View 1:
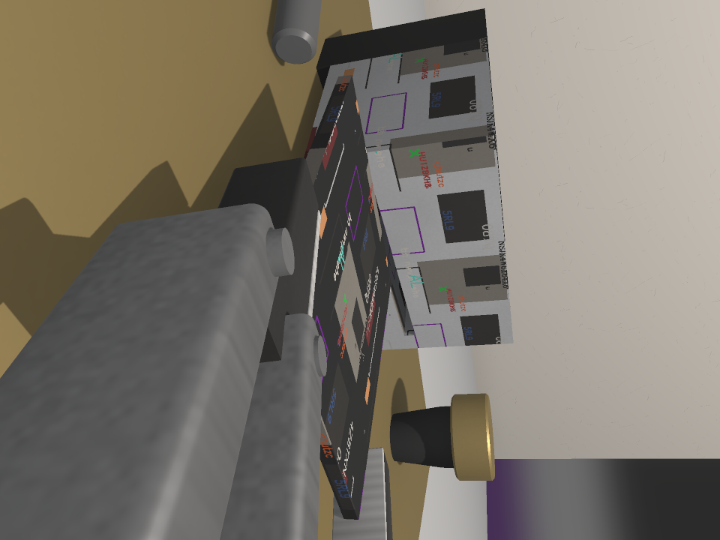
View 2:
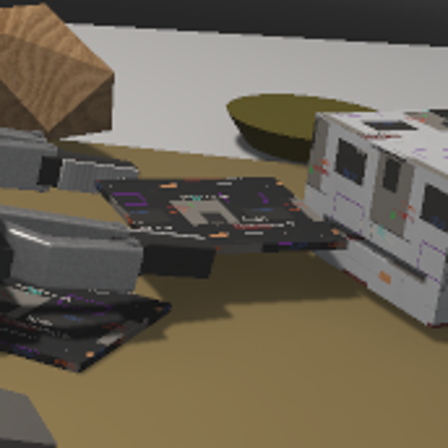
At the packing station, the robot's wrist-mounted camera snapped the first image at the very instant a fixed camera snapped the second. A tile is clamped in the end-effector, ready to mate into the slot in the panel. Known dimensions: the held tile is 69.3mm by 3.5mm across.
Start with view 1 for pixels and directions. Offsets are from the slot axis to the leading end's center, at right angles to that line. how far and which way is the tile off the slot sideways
10 mm left
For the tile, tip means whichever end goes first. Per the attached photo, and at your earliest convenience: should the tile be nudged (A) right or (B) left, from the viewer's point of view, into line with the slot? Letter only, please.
A
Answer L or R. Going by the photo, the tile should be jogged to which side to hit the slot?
R
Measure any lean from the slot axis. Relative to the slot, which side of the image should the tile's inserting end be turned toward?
Left
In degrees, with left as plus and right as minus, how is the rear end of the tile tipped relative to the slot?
+2°
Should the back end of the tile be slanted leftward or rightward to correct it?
It should be slanted rightward.
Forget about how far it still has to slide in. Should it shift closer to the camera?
No
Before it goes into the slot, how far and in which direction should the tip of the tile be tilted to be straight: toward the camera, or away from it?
6° toward the camera
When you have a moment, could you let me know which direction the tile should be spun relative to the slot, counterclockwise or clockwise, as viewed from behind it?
Counterclockwise
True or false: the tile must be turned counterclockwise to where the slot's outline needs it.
True
